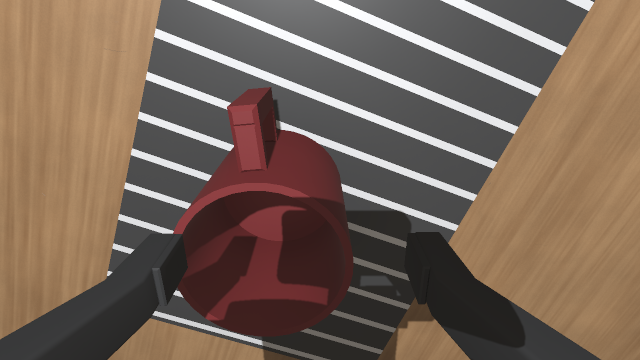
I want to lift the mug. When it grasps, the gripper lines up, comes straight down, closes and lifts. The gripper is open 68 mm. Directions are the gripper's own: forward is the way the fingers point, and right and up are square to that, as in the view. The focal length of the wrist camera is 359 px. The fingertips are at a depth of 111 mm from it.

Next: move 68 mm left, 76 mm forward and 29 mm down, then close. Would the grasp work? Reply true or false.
true

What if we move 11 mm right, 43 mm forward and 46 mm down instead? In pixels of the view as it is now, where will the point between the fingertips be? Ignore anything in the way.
[325, 282]

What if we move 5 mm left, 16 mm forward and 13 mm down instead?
[284, 255]

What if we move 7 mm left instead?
[273, 250]
